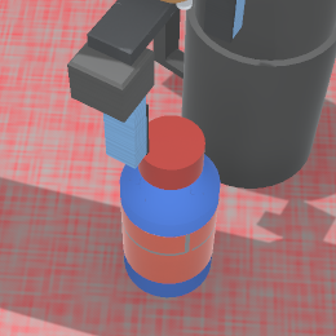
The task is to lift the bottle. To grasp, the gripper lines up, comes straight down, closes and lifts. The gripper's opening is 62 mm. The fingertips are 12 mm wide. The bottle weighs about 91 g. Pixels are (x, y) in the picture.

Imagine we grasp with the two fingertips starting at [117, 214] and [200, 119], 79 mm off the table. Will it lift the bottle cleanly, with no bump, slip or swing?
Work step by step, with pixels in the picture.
Way in: clear.
The fingers overlap it by 20 mm from their tips.
Width at the pads: 30 mm
Once gripped, the pads press on it about 30° from head-on.
Weight: about 91 g
Center of mass: [169, 213], 5 mm horizontally from the middle of where it's gripped
The pads can hold that.
Answer: Yes
